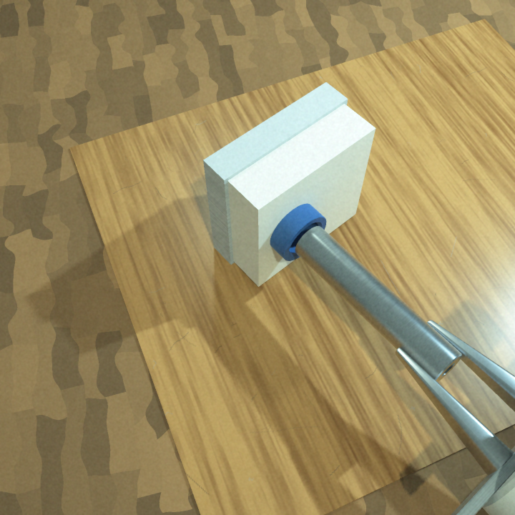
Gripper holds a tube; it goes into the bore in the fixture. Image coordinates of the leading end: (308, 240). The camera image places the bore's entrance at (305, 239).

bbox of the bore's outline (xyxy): [290, 224, 320, 254]
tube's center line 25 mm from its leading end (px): (335, 265)
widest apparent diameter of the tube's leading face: 36 px
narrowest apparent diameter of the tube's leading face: 14 px
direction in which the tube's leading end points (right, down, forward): [-0.64, -0.64, 0.44]
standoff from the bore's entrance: 3.7 mm
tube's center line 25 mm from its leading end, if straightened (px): (335, 265)
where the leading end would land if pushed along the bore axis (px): (304, 236)
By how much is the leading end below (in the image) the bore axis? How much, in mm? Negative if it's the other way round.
-1.0
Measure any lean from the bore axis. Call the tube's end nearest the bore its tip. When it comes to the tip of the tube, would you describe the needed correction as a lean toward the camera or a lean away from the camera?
Toward
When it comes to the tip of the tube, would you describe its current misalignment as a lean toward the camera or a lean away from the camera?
Away
